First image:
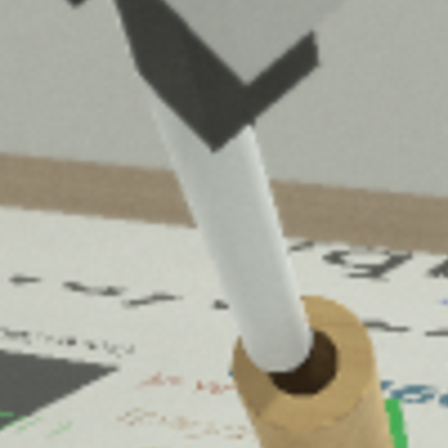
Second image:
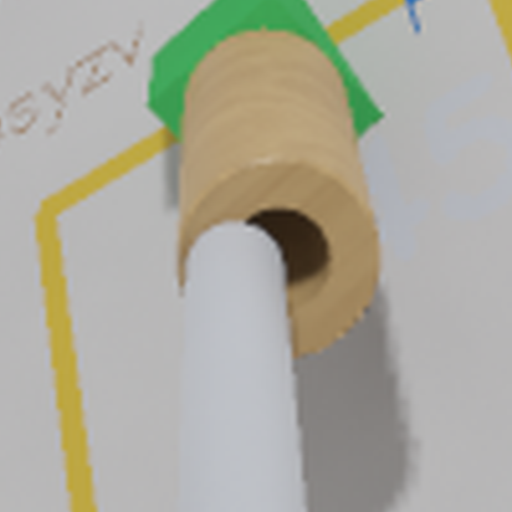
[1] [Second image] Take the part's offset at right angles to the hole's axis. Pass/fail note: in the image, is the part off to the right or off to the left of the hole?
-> Off to the left
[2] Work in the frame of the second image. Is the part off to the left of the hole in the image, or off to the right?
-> It's off to the left.
